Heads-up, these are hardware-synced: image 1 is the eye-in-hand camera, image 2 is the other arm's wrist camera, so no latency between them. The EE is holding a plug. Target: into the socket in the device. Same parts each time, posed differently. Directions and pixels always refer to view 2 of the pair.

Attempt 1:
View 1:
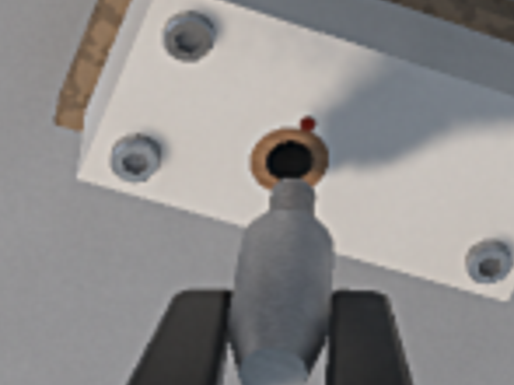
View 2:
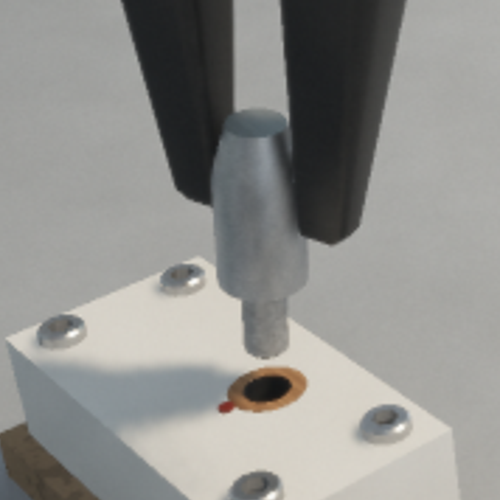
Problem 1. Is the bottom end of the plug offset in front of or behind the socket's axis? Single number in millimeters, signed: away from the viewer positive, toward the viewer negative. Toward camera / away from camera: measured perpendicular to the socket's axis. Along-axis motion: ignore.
1.1

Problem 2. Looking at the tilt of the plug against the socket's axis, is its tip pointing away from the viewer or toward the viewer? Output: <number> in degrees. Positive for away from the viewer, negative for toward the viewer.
5
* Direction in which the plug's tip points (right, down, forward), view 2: [-0.08, 0.86, 0.50]

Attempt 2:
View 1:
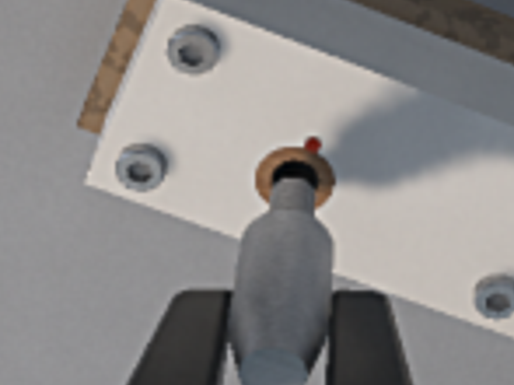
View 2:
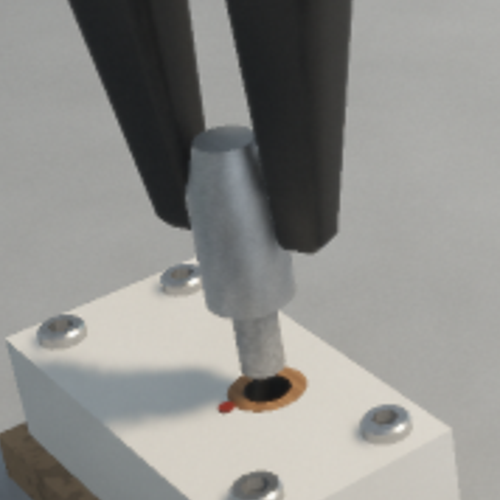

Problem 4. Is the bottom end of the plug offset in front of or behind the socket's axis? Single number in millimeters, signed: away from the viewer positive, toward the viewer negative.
0.0

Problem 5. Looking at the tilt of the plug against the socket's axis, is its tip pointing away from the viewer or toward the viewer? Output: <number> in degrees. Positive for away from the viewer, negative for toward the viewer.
0
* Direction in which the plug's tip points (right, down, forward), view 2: [0.04, 0.89, 0.46]
